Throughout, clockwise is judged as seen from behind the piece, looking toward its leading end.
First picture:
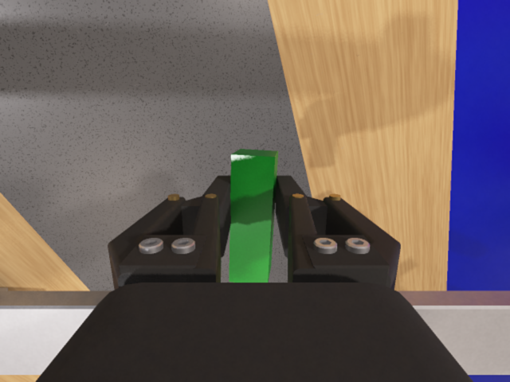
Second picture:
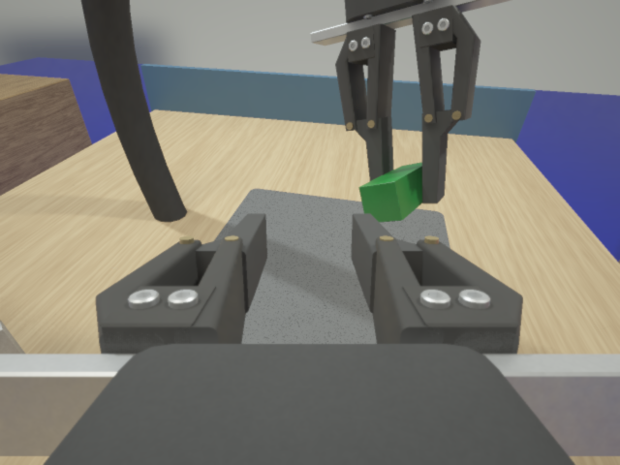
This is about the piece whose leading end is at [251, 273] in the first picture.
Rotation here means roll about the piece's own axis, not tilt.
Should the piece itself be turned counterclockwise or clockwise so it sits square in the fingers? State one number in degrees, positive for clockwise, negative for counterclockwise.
-9
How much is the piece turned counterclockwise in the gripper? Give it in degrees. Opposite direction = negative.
-9
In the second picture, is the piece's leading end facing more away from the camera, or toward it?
toward
